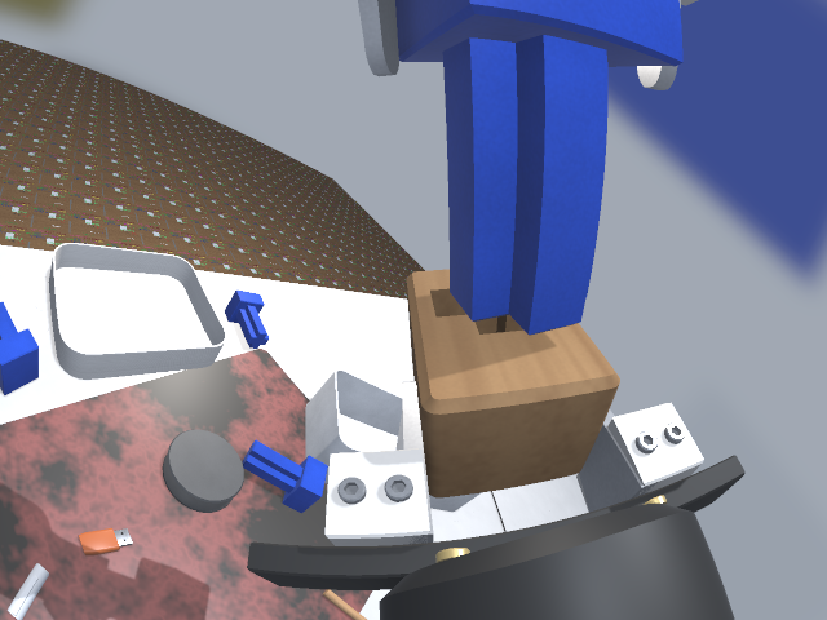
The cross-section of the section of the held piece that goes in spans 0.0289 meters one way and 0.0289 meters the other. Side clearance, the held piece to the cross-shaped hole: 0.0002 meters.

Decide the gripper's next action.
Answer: Twist the held piece 11 degrees clockwise, as seen from its rear end. Move the held piece 6.5 mm left and 5.5 mm away from the camera. Then slide it straight in.
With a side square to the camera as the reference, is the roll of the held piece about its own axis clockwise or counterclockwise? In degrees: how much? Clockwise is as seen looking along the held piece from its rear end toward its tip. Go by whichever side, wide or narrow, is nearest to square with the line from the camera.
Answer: 32 degrees counterclockwise
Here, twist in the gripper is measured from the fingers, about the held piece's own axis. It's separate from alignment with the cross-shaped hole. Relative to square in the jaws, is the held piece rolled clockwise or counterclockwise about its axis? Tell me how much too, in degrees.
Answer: 26 degrees counterclockwise
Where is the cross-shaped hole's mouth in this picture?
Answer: (492, 298)
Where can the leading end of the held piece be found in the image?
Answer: (519, 298)
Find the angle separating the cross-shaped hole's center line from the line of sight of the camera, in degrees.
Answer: 61
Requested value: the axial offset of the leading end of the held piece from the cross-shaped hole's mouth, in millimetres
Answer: 3.5
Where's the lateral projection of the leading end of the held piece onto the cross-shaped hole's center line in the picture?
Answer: (492, 285)
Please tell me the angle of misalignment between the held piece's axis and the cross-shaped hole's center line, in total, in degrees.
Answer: 0
